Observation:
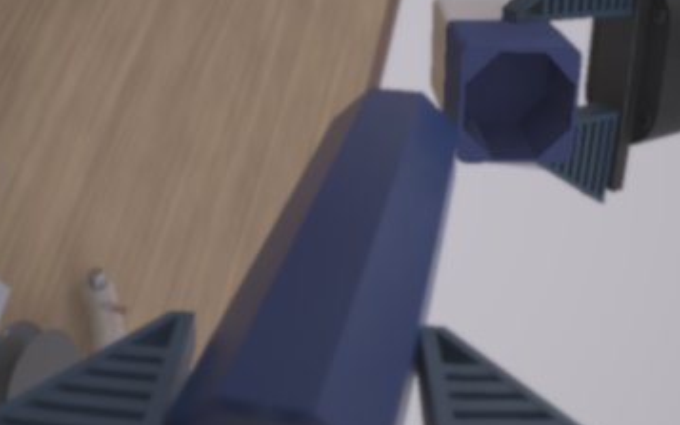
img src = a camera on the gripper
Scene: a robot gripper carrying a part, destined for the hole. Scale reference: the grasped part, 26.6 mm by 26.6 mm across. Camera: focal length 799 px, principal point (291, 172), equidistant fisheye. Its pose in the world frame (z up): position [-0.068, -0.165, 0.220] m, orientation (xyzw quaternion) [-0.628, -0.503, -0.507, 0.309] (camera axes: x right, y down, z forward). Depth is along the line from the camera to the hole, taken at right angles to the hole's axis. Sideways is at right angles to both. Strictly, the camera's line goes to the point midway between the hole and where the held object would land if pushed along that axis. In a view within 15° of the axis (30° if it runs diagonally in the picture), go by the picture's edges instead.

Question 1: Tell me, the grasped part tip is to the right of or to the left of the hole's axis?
left
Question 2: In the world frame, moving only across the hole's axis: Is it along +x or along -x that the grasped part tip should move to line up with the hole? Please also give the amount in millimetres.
+x, 1 mm
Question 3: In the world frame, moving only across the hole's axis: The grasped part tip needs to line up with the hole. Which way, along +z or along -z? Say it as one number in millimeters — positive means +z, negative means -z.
33
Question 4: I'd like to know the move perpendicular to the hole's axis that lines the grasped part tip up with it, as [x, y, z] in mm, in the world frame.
[0.7, 9.5, 32.7]
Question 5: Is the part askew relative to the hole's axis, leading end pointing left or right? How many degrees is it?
right, 13°
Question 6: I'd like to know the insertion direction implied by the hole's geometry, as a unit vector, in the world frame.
[-0.10, 0.96, -0.28]
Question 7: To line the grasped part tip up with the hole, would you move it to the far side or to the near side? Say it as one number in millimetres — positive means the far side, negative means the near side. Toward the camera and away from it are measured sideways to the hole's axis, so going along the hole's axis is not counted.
16
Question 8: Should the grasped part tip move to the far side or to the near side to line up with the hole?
far side
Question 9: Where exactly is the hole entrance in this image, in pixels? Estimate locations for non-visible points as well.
(519, 106)
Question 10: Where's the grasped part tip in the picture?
(395, 146)
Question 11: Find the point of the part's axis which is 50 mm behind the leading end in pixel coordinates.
(347, 277)
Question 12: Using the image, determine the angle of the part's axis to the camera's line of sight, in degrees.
26°
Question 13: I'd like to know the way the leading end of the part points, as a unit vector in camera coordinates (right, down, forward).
[0.26, -0.45, 0.86]
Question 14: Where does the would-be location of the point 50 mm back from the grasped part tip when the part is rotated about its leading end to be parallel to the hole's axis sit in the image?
(417, 269)
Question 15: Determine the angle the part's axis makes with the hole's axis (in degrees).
13°
